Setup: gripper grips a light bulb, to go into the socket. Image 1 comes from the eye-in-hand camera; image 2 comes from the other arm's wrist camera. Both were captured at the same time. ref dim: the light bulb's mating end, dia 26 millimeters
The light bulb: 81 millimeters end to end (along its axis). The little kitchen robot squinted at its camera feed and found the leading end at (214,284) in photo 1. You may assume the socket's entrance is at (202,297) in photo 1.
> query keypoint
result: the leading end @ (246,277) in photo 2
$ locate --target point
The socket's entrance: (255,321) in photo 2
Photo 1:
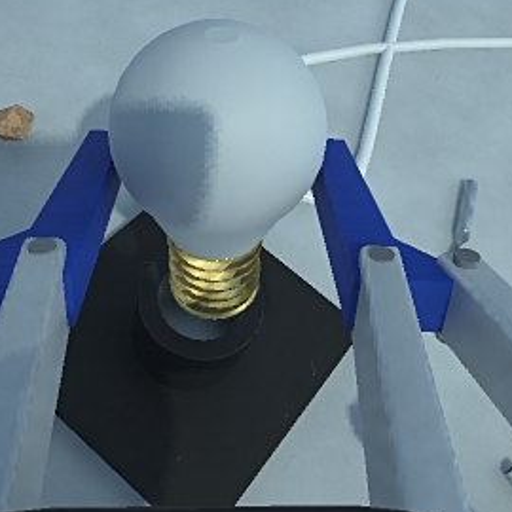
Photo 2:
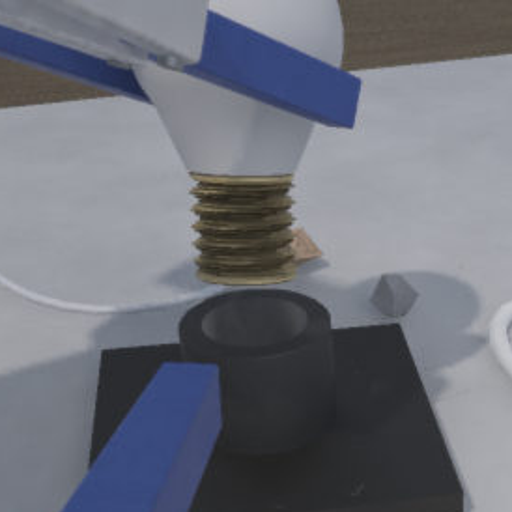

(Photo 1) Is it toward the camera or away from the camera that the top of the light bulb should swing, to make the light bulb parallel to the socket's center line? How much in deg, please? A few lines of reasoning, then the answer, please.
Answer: Leading end at (214,284)
50 mm back along its center line: (218,151)
If it were straight, that would be at (250,186)
The difference has a component of 26.5 px away from the camera
At about 3.38 px/mm, that's 26.5 / 3.38 = 7.8 mm
Its top leans asin(7.8 / 50) = 9° that way, so its leading end points toward the camera
Answer: 9° toward
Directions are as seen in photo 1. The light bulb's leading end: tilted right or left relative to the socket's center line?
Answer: right
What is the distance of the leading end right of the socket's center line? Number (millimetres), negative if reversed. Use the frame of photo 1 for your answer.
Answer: 2.0
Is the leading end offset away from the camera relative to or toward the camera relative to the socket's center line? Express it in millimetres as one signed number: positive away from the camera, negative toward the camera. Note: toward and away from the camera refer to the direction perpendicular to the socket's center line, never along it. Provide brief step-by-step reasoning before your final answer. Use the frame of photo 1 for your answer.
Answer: Photo 1: leading end at (214,284), socket at (202,297)
Photo 2: leading end at (246,277), socket at (255,321)
Let g be the gap along the axis, d the offset away from photo 1's camera, and s the offset to the right in photo 1
s ≈ 2.0 mm
In photo 1 it looks 4.5 mm out along the axis: 0.45 g + 0.89 d - 0.01 s = 4.5
In photo 2 it looks 11.1 mm out along the axis: 0.89 g + 0.18 d - 0.42 s = 11.1
Solving: g = 13.8 mm, d = -1.9 mm
Answer: -1.9
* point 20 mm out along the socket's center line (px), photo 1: (213,267)
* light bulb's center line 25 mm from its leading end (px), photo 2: (241,174)
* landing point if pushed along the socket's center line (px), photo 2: (252,325)
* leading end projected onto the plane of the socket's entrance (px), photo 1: (206,304)
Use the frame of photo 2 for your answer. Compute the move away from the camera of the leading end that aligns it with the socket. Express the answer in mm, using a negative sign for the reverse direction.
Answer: 2.5
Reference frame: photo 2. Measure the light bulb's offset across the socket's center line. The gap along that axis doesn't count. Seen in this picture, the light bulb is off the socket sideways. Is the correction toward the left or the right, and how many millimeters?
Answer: Toward the right, 0.9 mm
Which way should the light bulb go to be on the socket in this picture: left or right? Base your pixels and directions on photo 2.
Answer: right
